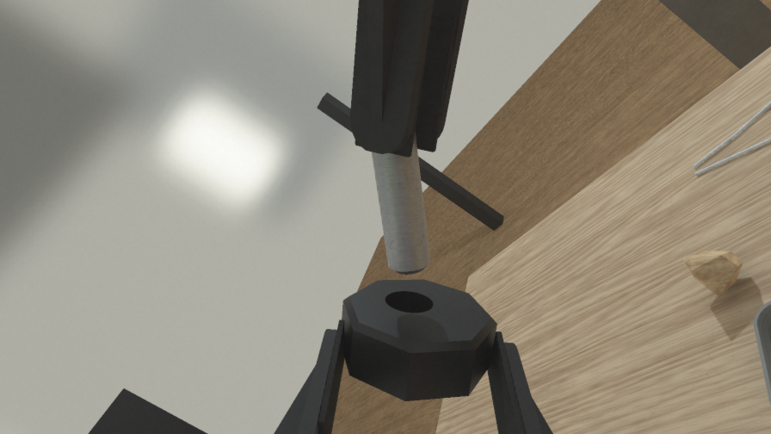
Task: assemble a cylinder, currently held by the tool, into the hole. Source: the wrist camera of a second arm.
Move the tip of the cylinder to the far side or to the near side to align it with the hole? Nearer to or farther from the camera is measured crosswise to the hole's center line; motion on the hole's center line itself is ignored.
Far side

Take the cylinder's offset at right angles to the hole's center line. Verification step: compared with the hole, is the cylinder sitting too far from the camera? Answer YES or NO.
NO
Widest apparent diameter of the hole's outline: 48 px
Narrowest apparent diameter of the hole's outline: 21 px
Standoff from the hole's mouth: 11.6 mm
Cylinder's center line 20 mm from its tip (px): (401, 203)
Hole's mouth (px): (409, 301)
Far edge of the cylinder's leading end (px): (410, 261)
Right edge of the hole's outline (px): (433, 304)
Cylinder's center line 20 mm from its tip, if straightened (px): (417, 202)

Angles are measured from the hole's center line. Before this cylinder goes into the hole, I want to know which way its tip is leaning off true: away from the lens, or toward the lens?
Away from the lens
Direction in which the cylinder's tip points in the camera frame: [0.14, 0.95, 0.29]
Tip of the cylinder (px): (410, 267)

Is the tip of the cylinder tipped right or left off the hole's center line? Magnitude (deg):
13 degrees right

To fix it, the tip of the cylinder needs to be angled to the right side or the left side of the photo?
It needs to be angled to the left side.
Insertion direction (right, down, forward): [-0.09, 0.96, 0.26]
